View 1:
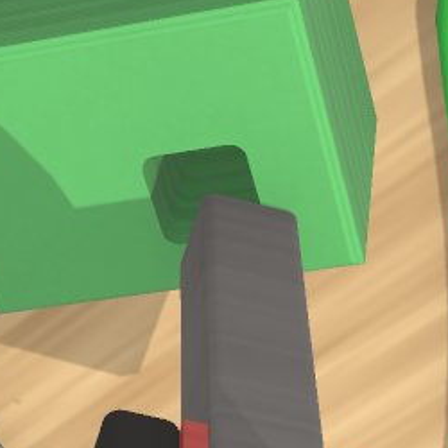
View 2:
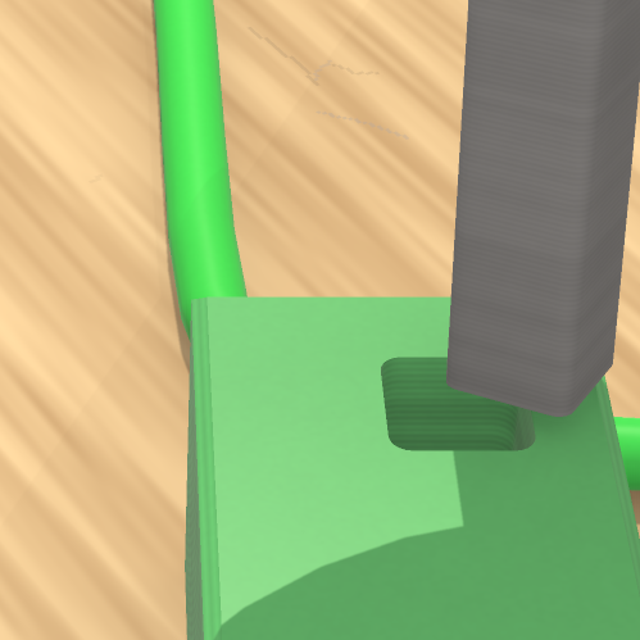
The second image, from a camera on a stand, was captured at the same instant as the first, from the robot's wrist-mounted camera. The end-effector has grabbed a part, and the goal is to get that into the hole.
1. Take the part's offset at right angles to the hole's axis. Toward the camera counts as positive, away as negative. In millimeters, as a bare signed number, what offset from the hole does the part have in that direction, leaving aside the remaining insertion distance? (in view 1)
-4.4
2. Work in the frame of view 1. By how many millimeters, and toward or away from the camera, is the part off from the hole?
4.4 mm away from the camera.
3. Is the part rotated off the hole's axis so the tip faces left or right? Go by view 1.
Left
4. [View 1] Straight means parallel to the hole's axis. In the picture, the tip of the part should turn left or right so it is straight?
right
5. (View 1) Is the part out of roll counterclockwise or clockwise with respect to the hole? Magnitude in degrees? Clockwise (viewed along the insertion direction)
Clockwise, 30.3°
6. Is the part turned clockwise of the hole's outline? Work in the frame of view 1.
Yes.
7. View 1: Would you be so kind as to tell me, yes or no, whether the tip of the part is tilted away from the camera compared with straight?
Yes
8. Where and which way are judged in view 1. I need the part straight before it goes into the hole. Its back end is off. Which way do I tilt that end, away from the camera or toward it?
Away from the camera.
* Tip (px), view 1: [238, 243]
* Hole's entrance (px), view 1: [203, 195]
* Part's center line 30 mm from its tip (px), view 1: [248, 416]
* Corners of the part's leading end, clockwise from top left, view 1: [204, 191], [300, 213], [271, 294], [177, 272]
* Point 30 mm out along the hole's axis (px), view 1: [163, 373]
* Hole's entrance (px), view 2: [456, 402]
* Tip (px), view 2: [529, 371]
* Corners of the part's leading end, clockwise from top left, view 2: [494, 326], [618, 358], [566, 420], [440, 385]
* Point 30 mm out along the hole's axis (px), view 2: [490, 87]
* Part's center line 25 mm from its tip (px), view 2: [551, 86]
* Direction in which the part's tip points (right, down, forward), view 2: [0.03, 0.85, 0.52]
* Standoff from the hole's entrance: 1.2 mm
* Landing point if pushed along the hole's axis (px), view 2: [528, 383]
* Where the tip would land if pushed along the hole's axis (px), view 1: [239, 237]
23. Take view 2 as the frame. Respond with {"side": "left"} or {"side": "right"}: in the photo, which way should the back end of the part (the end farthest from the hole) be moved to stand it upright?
{"side": "right"}
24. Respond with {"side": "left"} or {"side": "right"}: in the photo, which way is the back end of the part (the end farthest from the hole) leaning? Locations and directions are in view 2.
{"side": "left"}
